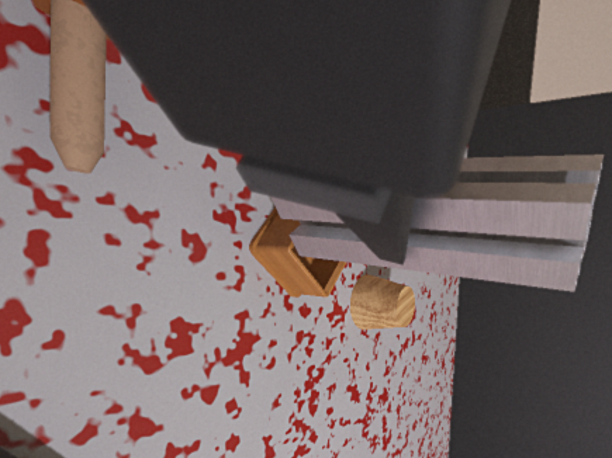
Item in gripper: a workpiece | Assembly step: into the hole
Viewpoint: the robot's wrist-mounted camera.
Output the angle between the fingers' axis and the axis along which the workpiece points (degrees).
69
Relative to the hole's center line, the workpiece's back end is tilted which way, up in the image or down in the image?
down
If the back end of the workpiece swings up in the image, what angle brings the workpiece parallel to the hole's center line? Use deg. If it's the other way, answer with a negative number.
3
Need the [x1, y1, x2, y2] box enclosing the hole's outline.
[295, 204, 349, 289]
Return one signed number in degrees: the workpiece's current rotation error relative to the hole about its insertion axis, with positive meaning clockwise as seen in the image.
12
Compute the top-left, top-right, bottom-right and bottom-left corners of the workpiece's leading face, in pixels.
[268, 193], [312, 161], [334, 221], [299, 255]
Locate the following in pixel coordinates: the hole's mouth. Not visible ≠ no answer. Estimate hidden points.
[325, 248]
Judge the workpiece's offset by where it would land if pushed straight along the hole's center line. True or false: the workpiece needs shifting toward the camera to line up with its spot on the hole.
False
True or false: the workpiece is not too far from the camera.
True
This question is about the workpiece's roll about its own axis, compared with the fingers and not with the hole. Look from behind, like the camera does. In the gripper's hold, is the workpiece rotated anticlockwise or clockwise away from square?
It's rotated clockwise by 21 degrees.
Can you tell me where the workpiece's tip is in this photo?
[305, 209]
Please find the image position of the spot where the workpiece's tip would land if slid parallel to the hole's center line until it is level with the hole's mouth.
[298, 209]
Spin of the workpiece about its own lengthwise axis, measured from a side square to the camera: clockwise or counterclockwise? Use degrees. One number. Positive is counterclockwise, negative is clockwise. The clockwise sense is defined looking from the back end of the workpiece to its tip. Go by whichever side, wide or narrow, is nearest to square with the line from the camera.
31
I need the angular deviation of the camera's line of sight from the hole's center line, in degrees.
51
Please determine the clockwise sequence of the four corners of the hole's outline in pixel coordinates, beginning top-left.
[323, 204], [349, 247], [327, 289], [295, 249]
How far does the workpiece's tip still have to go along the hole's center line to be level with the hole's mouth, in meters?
0.0045 m
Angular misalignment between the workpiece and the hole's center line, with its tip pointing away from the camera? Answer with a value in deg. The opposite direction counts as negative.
1
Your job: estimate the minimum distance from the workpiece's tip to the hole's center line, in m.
0.0255
